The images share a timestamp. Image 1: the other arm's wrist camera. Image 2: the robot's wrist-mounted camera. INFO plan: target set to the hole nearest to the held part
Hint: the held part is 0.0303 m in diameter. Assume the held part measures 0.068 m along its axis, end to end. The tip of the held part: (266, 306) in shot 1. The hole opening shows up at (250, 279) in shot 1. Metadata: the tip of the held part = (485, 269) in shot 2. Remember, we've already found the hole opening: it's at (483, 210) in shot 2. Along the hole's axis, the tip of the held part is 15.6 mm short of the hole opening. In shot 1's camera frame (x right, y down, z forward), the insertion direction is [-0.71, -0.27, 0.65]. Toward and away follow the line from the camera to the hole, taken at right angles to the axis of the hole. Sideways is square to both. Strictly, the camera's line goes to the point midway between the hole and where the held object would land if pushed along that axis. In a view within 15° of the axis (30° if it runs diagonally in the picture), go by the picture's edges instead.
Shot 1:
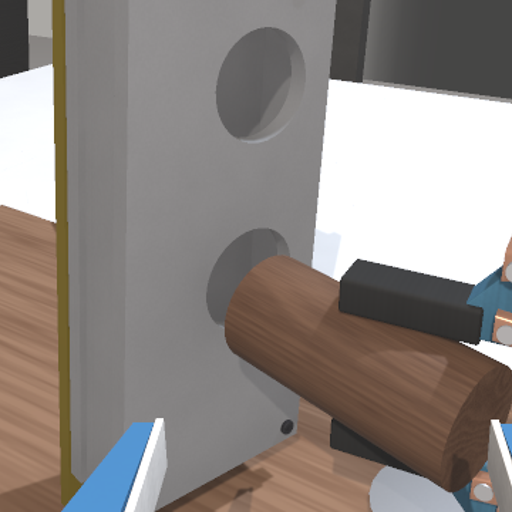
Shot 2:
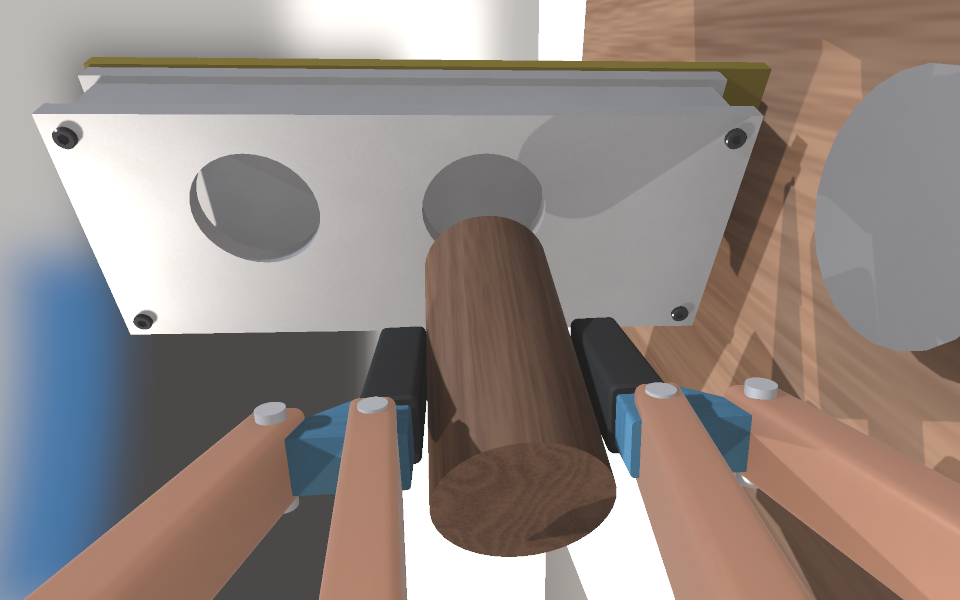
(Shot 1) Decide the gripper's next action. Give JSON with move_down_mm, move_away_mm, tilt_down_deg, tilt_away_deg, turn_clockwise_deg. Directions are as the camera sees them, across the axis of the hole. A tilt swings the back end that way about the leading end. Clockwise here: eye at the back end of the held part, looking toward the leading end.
{"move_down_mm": -4.3, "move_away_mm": 6.1, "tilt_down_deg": 1, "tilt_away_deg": -3, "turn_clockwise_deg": 0}
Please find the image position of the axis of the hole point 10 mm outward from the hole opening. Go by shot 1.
(272, 292)
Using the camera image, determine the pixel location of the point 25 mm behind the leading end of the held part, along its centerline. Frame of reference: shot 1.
(334, 345)
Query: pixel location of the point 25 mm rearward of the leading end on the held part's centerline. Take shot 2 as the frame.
(495, 333)
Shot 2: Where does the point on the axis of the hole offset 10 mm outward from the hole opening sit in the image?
(486, 231)
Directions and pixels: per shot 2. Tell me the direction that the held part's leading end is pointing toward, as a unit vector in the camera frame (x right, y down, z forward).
[-0.07, -0.60, 0.80]
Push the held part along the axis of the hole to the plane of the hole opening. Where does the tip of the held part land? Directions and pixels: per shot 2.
(481, 234)
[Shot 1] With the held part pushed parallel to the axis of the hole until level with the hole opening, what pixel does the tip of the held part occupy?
(230, 285)
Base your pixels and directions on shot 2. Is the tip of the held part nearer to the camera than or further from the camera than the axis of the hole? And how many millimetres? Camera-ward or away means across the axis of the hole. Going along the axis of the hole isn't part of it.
further, 7.3 mm
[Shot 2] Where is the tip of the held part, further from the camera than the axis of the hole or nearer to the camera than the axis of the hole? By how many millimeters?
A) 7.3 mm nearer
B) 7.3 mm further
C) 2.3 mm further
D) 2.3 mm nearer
B
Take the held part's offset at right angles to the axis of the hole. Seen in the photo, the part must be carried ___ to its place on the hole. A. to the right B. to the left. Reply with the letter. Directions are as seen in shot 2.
A
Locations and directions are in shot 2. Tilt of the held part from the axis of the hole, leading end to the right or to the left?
left
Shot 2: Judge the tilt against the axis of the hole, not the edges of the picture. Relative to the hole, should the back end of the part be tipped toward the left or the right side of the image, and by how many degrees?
Toward the left side, 2 degrees
